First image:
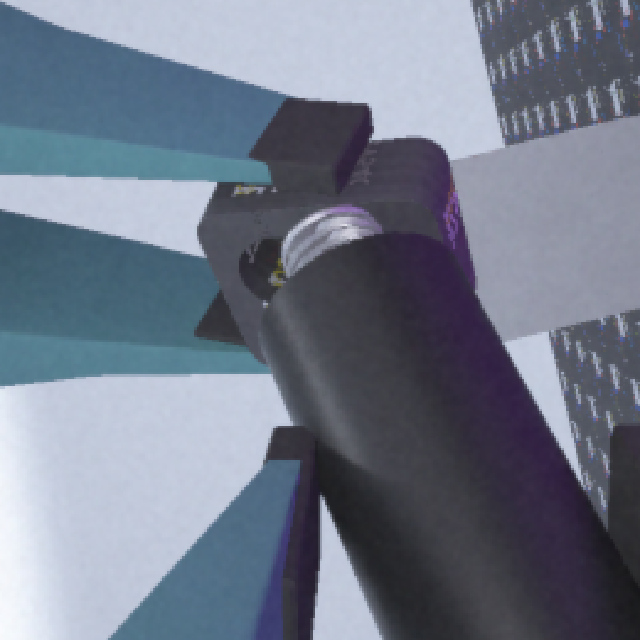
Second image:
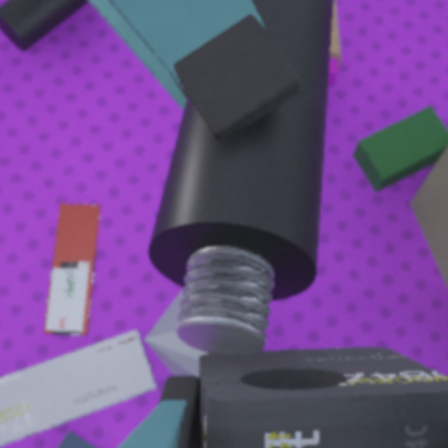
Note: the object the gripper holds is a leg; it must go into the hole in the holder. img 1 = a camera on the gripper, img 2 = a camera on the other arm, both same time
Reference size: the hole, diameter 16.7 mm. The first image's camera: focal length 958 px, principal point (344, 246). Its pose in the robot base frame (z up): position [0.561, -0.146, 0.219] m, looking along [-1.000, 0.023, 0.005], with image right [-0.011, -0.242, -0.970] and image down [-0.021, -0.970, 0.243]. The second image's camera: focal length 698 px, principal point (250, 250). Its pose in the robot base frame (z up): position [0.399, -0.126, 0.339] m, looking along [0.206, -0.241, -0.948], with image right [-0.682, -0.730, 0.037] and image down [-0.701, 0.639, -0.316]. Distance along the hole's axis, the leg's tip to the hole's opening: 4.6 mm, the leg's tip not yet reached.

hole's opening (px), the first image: (287, 275)
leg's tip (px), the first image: (328, 242)
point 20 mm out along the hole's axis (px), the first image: (257, 367)
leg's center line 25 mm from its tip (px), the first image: (390, 369)
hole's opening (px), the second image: (293, 378)
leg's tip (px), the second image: (220, 340)
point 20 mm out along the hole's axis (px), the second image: (291, 249)
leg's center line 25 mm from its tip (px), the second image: (240, 215)
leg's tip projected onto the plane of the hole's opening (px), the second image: (220, 367)
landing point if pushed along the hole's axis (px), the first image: (334, 222)
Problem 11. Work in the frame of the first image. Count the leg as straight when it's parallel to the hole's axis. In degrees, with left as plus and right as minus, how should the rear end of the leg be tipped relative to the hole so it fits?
+31°
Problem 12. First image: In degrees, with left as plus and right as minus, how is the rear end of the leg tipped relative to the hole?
-31°
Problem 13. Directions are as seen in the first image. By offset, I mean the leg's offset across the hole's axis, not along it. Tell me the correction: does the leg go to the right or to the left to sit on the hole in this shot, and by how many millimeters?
To the left, 4.6 millimeters
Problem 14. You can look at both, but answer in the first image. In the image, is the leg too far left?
No
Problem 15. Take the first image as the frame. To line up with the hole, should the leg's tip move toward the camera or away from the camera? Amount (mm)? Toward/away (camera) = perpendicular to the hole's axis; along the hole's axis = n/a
away, 14.6 mm
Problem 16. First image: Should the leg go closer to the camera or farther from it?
Farther
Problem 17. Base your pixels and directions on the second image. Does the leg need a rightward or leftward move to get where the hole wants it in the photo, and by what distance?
Rightward, 11.8 mm
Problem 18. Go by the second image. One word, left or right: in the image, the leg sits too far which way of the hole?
left
